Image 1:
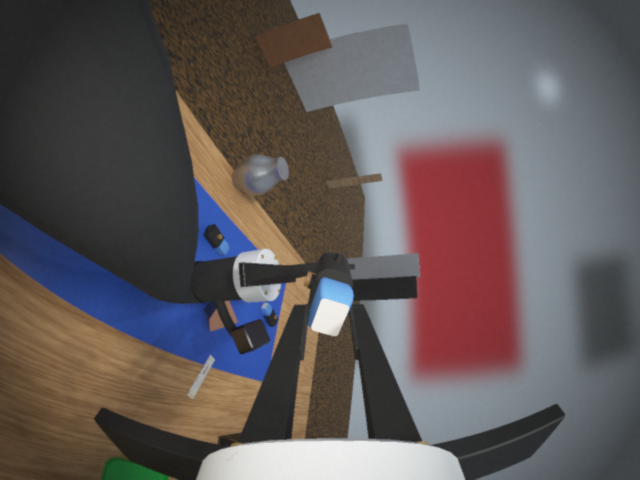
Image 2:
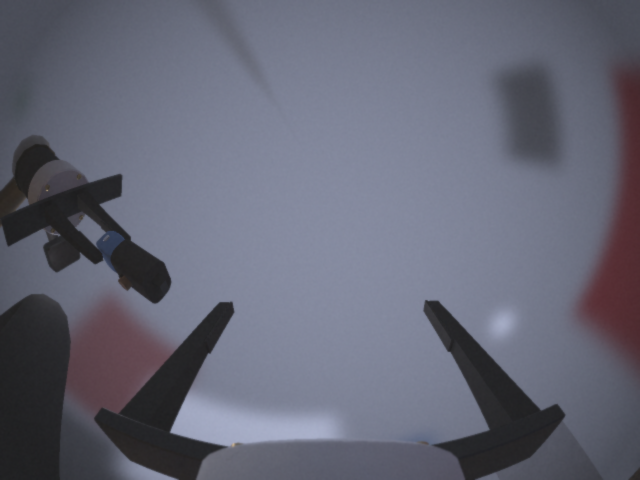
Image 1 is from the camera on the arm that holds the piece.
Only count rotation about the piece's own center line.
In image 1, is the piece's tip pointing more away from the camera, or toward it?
Away
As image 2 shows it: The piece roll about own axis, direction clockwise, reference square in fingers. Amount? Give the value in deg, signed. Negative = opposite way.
-19
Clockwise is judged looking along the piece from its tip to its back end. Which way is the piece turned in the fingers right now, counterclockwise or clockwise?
Counterclockwise
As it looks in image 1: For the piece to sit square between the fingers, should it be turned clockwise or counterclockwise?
Counterclockwise
